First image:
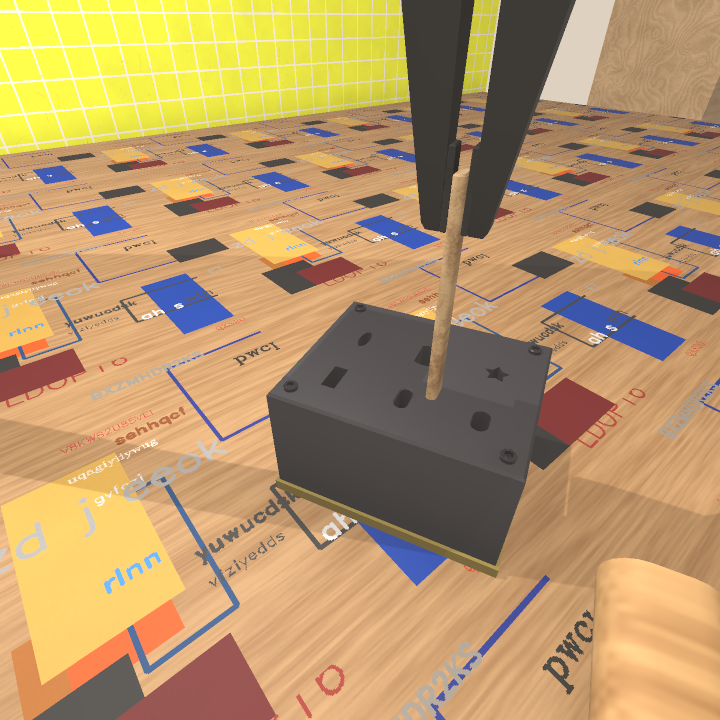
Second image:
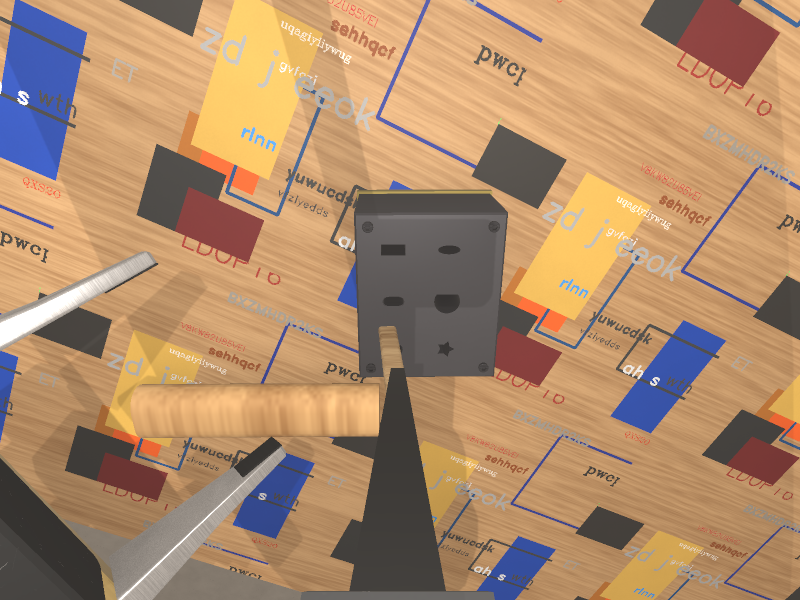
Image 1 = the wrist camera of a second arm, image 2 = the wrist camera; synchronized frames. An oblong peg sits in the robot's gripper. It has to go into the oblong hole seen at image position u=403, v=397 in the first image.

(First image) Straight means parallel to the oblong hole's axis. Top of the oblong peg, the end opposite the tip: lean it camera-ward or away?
Camera-ward

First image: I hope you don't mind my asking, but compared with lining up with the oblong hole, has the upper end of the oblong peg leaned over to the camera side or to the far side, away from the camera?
Far side

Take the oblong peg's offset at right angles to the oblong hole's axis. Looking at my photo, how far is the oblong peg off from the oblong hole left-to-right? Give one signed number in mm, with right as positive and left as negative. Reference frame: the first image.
+8 mm

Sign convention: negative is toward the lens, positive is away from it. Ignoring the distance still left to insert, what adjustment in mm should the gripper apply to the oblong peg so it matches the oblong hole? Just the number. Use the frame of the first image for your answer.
5

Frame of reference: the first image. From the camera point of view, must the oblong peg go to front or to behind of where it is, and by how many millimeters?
To behind, 5 mm

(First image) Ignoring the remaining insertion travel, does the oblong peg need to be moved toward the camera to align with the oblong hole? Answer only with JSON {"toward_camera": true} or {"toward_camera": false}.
{"toward_camera": false}
